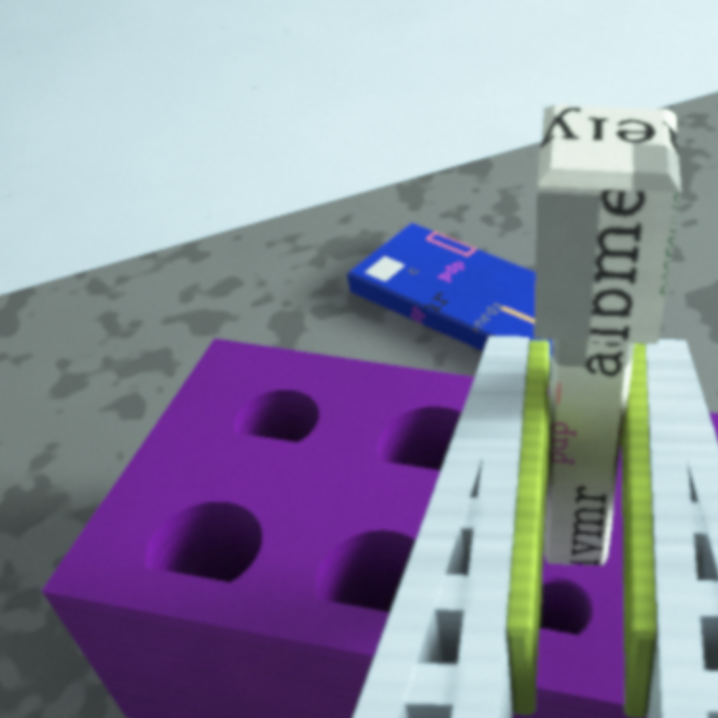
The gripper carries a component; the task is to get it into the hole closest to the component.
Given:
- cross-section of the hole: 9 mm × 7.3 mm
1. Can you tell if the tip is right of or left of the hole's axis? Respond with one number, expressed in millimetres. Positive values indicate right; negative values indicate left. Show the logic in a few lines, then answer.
Tip at (575, 551), hole at (554, 609)
Gap along the axis ≈ 8.3 mm
Pushed straight in, it lands at (575, 589)
Its miss has a component of 21.0 px right
Scale that way ≈ 7.79 px/mm
Offset = 21.0 / 7.79 = 2.7 mm
Answer: 2.7
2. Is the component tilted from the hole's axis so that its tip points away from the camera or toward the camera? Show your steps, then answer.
If it were straight, the component would be seen about 36° from end-on
It's seen about 34° from end-on
Its rear end leans 36 - 34 = 2° toward the camera, so its tip points away from the camera
Answer: away
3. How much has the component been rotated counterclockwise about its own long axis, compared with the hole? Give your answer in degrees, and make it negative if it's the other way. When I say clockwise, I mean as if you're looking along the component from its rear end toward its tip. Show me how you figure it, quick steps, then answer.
Across its tip, its midline runs from (547, 549) to (603, 552)
Matched to the hole, that would run from (547, 545) to (603, 556)
So it's rolled about 10° counterclockwise
Answer: 10
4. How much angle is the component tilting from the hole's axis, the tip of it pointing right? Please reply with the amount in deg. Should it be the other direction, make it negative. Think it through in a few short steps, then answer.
Tip at (575, 551)
50 mm back along its center line: (602, 225)
If it were straight, that would be at (578, 211)
The difference has a component of 23.8 px right
At about 11.5 px/mm, that's 23.8 / 11.5 = 2.1 mm
Its rear end leans asin(2.1 / 50) = 2° that way, so its tip points left
Answer: -2
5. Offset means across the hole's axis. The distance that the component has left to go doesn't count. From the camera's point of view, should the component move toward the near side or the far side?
Toward the near side.
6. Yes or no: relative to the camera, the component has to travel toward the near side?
Yes
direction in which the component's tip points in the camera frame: [-0.04, 0.67, 0.74]
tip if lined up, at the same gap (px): (553, 572)
